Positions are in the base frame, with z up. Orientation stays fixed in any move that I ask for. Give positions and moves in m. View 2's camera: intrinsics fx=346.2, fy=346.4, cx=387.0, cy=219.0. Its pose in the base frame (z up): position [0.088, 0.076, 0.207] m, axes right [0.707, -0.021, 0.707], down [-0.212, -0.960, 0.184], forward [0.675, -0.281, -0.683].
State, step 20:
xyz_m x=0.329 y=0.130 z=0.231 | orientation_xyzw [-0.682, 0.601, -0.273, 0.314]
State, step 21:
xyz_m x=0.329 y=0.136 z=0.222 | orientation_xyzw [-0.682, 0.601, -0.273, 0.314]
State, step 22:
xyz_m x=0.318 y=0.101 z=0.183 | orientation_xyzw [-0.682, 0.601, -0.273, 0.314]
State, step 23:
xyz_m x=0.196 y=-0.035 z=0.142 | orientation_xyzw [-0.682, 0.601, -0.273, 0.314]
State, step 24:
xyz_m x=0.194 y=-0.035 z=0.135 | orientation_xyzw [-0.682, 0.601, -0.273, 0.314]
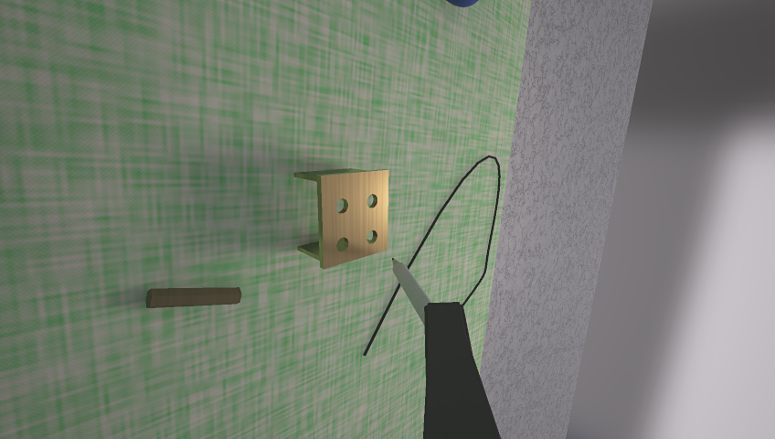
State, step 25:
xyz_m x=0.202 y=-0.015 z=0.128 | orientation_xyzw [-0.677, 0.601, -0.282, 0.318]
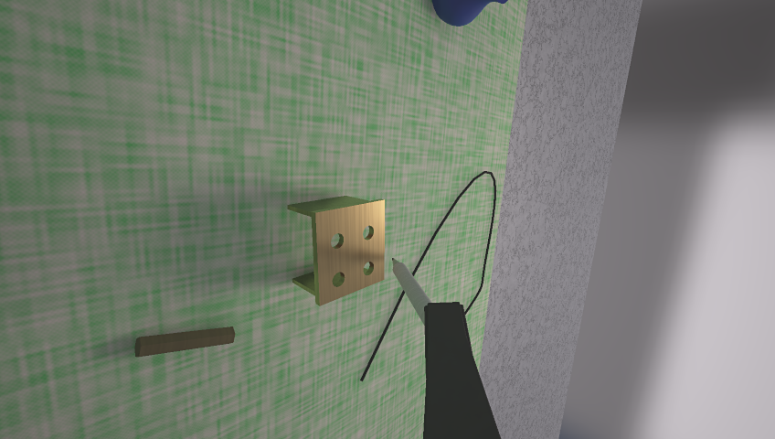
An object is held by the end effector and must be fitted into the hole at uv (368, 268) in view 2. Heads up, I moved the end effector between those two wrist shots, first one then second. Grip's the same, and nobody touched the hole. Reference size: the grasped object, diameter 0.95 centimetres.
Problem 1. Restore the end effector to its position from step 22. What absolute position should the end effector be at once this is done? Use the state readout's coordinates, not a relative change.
x=0.318 y=0.101 z=0.183
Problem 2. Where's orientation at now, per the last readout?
[-0.677, 0.601, -0.282, 0.318]
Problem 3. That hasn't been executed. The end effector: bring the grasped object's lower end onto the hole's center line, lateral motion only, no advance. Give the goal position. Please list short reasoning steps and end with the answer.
Now at x=0.202 y=-0.015 z=0.128
Move by x=-0.022 y=-0.002 z=0.000
x: 0.202 - 0.022 = 0.180
y: -0.015 - 0.002 = -0.017
z: 0.128 + 0.000 = 0.128
=> x=0.180 y=-0.017 z=0.128
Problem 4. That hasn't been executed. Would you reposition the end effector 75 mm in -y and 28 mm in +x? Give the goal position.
x=0.230 y=-0.090 z=0.128
